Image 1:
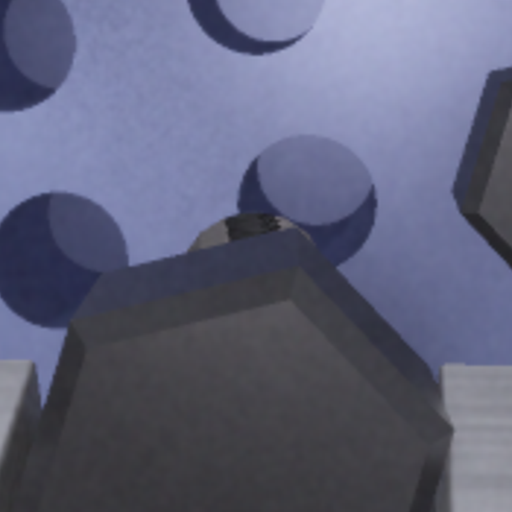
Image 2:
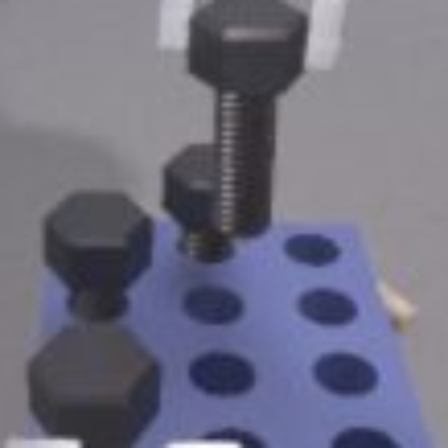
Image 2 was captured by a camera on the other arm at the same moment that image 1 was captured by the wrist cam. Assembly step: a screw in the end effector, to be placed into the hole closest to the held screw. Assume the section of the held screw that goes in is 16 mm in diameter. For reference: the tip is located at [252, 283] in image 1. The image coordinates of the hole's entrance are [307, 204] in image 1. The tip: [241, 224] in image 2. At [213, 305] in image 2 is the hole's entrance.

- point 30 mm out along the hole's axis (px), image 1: [294, 256]
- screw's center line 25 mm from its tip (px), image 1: [246, 344]
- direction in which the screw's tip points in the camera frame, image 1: [-0.07, -0.03, 1.00]
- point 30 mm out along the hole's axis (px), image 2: [223, 213]
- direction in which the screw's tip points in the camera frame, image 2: [-0.02, 0.84, 0.54]
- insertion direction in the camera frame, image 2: [-0.09, 0.85, 0.53]
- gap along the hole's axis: 25 mm
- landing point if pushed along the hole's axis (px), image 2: [232, 299]
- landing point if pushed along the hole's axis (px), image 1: [269, 235]
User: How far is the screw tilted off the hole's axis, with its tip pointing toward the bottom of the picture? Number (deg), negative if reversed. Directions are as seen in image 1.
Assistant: +1
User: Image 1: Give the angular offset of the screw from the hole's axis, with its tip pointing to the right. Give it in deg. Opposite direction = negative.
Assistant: -4
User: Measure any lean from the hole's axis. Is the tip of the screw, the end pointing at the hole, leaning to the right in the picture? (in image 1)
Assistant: No
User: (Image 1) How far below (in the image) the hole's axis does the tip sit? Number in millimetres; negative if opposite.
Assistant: +4
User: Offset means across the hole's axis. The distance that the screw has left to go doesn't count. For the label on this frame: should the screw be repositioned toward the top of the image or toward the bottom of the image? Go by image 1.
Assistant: Top
